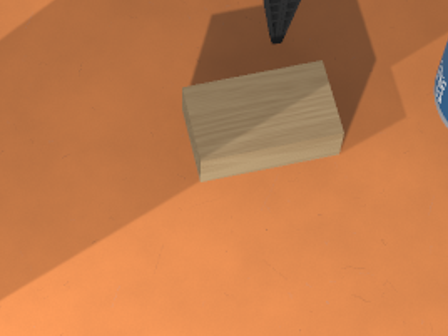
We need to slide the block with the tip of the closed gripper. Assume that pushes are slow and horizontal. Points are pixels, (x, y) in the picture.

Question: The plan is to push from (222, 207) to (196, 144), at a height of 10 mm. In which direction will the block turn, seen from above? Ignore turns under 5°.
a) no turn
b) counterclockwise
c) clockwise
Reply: c

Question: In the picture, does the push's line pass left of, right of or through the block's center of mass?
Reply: Left of it

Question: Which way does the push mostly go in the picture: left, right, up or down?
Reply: up
